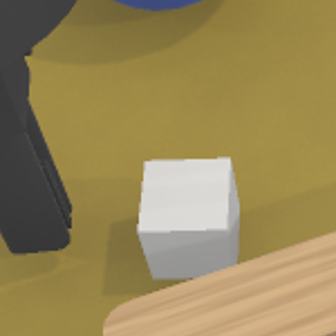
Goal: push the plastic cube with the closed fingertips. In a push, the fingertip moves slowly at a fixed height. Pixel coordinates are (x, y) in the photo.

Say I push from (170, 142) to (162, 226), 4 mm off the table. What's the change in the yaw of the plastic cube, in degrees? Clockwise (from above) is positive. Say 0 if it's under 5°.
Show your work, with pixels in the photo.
In the photo, it goes mostly down.
The center of mass is at (191, 219). Projected to the push's height, it's at (195, 234).
The push's line passes left of the center of mass.
Pushing down, left of the center of mass, turns it counterclockwise.
Answer: -32
